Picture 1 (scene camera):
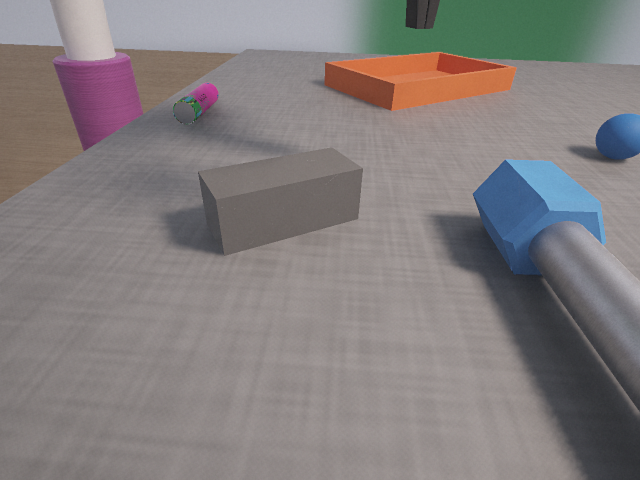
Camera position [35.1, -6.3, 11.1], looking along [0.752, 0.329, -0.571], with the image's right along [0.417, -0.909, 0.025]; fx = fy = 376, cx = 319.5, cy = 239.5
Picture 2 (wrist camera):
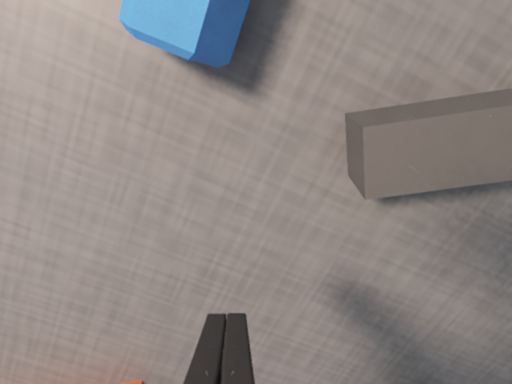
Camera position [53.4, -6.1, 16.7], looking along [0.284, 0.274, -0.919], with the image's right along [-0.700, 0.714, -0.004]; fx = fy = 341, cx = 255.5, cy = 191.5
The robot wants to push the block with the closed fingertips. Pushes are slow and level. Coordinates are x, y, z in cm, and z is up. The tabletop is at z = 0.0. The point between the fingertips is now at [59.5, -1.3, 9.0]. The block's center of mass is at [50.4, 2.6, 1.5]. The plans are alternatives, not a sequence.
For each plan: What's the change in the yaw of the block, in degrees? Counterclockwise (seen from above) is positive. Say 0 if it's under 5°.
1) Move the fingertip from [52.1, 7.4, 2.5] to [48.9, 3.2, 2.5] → 33
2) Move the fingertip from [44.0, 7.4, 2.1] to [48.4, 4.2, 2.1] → 0
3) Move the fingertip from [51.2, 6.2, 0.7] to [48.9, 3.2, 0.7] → 34
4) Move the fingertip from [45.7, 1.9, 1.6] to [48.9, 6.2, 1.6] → -45
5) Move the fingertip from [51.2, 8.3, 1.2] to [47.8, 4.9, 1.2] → 24
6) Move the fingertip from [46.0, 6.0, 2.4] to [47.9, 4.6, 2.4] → 0
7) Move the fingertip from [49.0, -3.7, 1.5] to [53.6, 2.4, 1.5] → 46
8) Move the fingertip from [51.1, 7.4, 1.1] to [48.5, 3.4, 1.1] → 34
